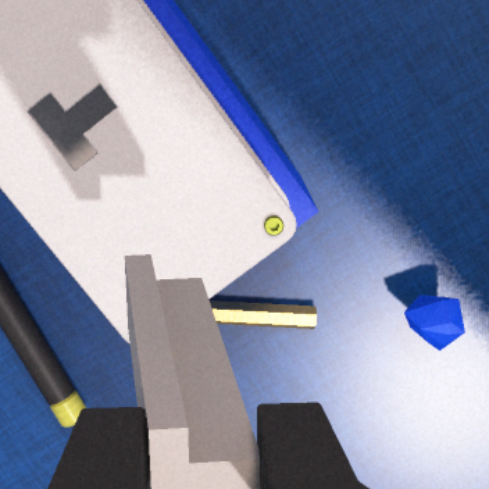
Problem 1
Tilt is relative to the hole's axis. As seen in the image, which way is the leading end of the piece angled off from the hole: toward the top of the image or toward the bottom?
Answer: top

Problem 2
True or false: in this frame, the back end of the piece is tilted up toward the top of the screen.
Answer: False

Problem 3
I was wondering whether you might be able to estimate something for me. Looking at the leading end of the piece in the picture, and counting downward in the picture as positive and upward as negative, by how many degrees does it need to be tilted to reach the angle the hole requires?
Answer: +2°

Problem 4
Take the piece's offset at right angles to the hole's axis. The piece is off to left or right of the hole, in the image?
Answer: Right

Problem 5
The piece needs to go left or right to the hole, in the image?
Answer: Left

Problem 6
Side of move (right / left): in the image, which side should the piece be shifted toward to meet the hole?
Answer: Left

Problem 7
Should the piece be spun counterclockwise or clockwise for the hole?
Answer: Counterclockwise

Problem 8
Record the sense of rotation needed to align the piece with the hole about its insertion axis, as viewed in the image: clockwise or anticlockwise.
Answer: anticlockwise

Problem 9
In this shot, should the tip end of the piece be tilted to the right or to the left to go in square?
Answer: It should be tilted to the right.

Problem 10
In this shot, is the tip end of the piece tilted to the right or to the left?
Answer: It's tilted to the left.

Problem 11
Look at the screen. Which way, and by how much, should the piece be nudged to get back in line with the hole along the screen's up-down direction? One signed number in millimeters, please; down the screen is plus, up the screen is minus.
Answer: -30.4 mm

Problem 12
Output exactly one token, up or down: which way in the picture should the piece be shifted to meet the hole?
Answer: up

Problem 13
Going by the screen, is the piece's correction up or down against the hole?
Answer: The correction is up on the screen.
